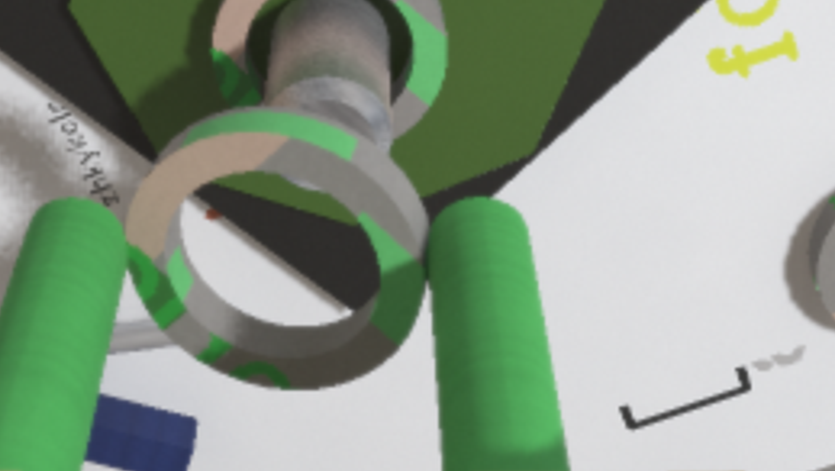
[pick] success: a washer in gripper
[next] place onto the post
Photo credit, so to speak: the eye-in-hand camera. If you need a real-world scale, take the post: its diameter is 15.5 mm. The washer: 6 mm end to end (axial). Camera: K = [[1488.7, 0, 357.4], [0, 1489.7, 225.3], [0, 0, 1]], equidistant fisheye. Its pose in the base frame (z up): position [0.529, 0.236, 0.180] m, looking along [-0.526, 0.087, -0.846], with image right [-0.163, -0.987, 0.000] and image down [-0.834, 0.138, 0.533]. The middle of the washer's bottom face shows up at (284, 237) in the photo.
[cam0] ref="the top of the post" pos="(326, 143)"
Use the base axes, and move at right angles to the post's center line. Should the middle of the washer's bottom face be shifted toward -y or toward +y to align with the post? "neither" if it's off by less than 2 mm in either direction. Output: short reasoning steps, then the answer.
Move to the right ≈ 3.9 mm, along [-0.23, -0.97, 0.00]
Move away from the viewer ≈ 1.5 mm, along [-0.97, 0.23, 0.00]
y: 3.9 × -0.97 + 1.5 × 0.23 = -3.4 mm
=> -y

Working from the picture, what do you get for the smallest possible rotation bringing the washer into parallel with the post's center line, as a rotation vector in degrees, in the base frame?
[11, -2, 0]

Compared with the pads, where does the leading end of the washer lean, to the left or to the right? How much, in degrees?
11 degrees right

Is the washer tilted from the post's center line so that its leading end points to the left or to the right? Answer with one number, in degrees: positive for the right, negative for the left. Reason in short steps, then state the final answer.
Leading end at (284, 237)
10 mm back along its center line: (260, 292)
If it were straight, that would be at (280, 293)
The difference has a component of 19.8 px to the left
At about 10.28 px/mm, that's 19.8 / 10.28 = 1.9 mm
Its back end leans asin(1.9 / 10) = 11° that way, so its leading end points to the right
=> 11

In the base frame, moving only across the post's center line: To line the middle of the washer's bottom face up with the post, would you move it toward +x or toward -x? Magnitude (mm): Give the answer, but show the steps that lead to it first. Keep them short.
Move to the right ≈ 3.9 mm, along [-0.23, -0.97, 0.00]
Move away from the viewer ≈ 1.5 mm, along [-0.97, 0.23, 0.00]
x: 3.9 × -0.23 + 1.5 × -0.97 = -2.4 mm
=> 2.4 mm -x

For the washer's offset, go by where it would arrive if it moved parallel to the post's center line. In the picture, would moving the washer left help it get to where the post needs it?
No

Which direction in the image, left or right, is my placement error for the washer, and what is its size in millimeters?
Left, 3.9 mm

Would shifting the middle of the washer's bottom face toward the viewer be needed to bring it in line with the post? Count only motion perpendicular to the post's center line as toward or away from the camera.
no

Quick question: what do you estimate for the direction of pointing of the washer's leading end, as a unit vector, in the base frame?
[-0.03, -0.19, -0.98]

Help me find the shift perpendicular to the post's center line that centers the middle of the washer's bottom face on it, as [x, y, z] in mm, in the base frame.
[-2.4, -3.5, 0.0]
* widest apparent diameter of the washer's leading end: 298 px
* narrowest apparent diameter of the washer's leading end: 243 px
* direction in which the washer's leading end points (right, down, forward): [0.19, -0.53, 0.83]
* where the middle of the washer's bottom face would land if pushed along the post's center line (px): (292, 130)
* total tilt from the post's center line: 11 degrees
